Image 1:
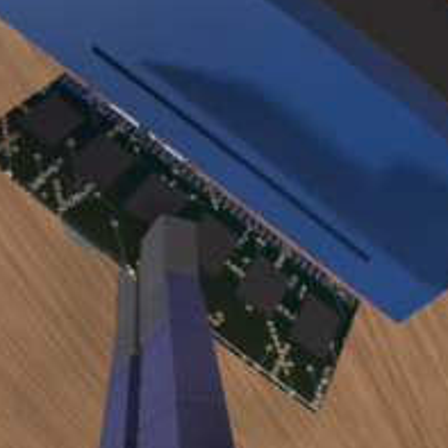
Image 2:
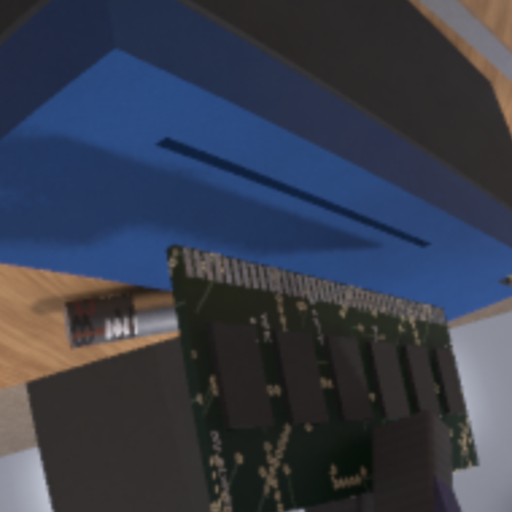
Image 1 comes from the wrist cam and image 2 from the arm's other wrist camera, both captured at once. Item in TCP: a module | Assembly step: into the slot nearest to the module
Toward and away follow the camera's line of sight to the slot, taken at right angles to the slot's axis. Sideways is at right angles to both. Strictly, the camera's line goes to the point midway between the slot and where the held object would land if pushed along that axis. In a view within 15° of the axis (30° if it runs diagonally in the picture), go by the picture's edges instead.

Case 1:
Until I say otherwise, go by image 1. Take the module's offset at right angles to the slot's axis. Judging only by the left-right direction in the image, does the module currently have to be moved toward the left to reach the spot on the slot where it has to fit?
Yes

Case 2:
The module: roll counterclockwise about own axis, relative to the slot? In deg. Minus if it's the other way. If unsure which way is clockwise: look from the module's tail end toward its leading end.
0.0

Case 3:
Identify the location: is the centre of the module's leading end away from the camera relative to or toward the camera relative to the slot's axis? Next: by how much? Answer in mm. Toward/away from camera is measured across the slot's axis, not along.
1 mm toward

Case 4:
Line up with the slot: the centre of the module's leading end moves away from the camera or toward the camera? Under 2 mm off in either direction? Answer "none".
none

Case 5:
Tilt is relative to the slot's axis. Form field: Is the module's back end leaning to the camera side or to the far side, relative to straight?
The back end leans 4.8° to the camera side.

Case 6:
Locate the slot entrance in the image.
(231, 153)

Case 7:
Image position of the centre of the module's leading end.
(212, 187)

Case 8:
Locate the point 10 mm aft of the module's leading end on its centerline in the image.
(194, 211)

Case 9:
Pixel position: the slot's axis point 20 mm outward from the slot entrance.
(195, 199)

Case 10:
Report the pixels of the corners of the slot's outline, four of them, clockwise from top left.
(98, 48), (367, 254), (361, 259), (95, 54)

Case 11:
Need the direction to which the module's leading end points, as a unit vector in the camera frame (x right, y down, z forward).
[0.45, -0.48, 0.75]

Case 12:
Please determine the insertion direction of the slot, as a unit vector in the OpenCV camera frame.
[0.48, -0.54, 0.69]

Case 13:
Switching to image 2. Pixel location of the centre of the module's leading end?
(341, 285)

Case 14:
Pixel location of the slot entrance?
(328, 205)

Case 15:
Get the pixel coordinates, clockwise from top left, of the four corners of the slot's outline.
(161, 147), (173, 139), (429, 242), (420, 246)

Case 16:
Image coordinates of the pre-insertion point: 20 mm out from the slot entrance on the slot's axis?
(359, 312)

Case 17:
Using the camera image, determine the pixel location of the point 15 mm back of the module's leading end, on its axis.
(360, 371)

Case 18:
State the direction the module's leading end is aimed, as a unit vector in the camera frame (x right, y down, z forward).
[-0.21, -0.97, 0.16]

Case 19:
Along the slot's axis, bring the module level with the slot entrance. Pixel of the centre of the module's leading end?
(319, 206)

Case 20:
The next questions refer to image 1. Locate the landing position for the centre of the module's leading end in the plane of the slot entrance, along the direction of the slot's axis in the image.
(238, 153)

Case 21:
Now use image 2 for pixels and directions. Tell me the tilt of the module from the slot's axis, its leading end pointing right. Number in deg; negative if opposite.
4.2
